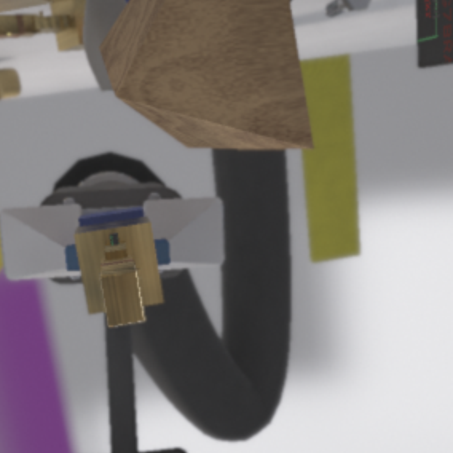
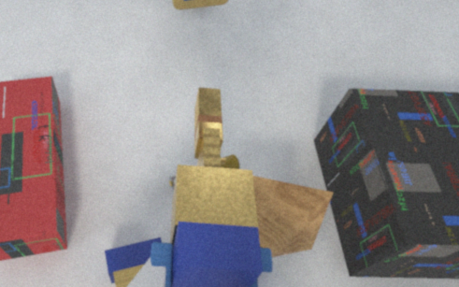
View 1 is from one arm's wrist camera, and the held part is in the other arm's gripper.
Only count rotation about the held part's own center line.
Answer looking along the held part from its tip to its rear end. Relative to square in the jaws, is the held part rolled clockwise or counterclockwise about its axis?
counterclockwise
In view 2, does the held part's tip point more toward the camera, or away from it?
away
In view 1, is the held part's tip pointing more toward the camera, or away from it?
toward
